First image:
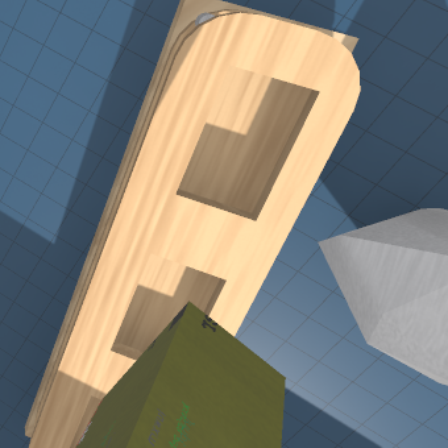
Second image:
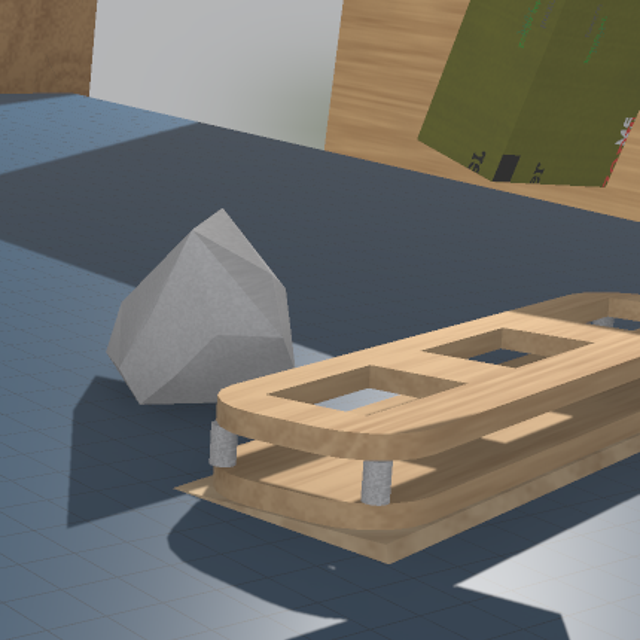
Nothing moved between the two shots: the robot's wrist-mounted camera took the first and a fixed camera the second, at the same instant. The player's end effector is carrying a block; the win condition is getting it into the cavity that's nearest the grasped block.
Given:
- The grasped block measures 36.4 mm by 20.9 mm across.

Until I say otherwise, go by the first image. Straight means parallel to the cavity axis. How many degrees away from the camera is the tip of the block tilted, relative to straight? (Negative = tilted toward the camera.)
6.9°
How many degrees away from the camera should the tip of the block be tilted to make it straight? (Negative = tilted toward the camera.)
-6.9°
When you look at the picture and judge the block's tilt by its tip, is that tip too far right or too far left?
The tip is too far right.
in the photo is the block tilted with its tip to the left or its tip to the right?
right
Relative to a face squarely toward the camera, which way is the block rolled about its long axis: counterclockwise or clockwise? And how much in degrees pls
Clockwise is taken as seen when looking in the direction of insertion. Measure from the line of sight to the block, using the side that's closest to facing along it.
Clockwise, 18.3°
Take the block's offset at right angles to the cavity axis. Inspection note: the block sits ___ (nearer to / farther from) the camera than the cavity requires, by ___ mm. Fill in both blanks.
Nearer to, 12.9 mm
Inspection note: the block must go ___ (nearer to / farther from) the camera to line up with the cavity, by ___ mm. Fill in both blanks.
Farther from, 12.9 mm
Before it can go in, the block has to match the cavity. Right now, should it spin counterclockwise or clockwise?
counterclockwise
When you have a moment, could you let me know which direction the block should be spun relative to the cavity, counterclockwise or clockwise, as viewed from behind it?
Counterclockwise
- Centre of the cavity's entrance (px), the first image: [165, 317]
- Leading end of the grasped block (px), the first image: [183, 389]
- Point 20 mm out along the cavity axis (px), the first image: [169, 367]
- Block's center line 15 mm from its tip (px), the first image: [165, 442]
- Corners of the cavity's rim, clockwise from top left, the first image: [150, 253], [226, 280], [178, 377], [110, 350]
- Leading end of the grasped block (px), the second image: [512, 164]
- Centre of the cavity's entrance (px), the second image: [508, 346]
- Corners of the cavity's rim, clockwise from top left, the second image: [419, 351], [502, 327], [594, 342], [515, 368]
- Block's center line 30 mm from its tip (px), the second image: [571, 20]
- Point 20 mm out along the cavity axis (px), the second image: [517, 254]
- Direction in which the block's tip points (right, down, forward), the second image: [-0.26, 0.86, 0.43]
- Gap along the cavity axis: 40.2 mm
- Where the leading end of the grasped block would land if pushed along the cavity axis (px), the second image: [493, 357]
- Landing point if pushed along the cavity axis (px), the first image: [170, 279]
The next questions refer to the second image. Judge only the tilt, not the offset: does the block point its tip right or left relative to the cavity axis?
Left
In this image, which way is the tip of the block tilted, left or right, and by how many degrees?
Left, 16.5 degrees
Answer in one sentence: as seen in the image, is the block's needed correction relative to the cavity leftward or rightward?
Its needed correction is rightward.
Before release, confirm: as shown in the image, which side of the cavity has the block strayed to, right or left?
Left
